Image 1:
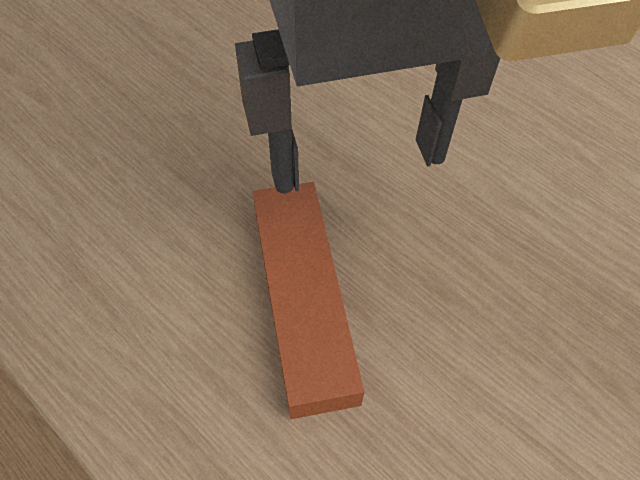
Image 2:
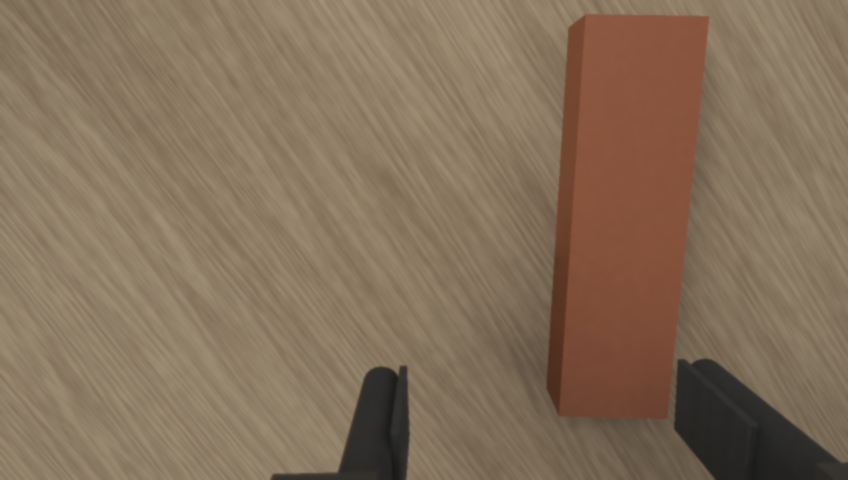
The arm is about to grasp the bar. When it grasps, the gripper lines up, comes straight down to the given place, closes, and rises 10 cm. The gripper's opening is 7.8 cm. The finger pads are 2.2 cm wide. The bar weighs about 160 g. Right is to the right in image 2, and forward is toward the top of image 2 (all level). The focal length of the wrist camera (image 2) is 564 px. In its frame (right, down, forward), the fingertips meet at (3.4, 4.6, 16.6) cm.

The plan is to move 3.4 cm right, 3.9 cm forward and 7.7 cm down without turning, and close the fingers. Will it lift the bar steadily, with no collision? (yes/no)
yes

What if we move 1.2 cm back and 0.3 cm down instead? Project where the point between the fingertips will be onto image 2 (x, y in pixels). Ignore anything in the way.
(538, 429)

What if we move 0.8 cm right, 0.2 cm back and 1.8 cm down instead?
(555, 378)

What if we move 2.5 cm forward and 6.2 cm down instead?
(513, 265)
